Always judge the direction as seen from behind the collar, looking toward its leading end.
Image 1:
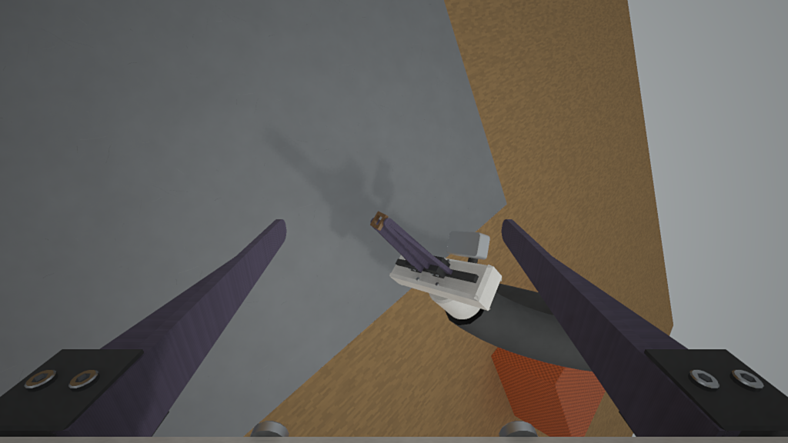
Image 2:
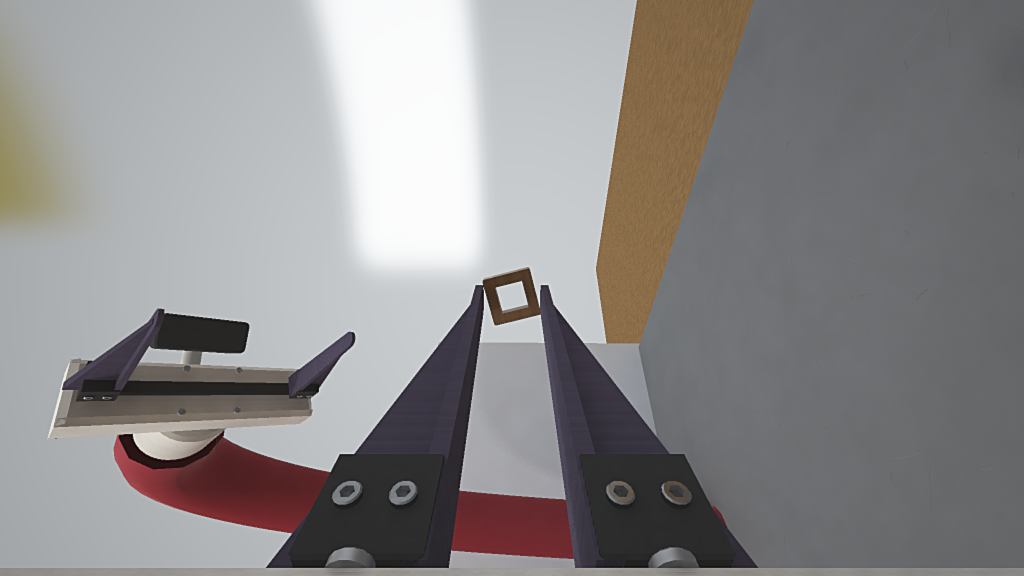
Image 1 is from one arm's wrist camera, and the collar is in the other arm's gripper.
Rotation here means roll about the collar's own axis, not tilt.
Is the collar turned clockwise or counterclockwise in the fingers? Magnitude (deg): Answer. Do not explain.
counterclockwise, 15 deg
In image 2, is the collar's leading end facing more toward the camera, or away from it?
away
